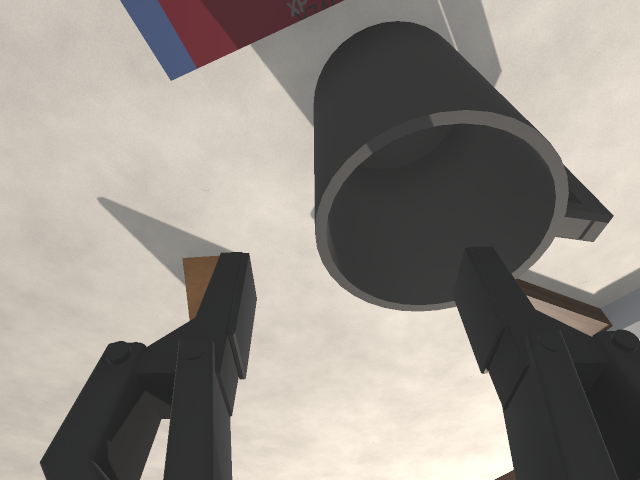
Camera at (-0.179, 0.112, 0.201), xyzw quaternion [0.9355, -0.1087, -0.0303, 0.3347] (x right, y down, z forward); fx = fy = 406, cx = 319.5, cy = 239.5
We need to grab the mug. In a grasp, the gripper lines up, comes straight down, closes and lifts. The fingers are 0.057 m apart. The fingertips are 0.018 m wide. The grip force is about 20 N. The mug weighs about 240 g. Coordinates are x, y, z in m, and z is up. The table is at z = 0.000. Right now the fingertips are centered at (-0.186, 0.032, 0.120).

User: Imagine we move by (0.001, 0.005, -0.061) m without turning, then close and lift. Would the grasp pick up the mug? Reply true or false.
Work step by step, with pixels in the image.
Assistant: Open fingertips: (269, 157) and (416, 153)
Their height above the table: 0.059 m
Way in: clear.
The fingers overlap it by 0.044 m from their tips.
Width at the pads: 0.005 m
Once gripped, the pads press on it about 5° from head-on.
Weight: about 240 g
Center of mass: (418, 147), 0.042 m horizontally from the middle of where it's gripped
The pads can hold that.
Answer: true
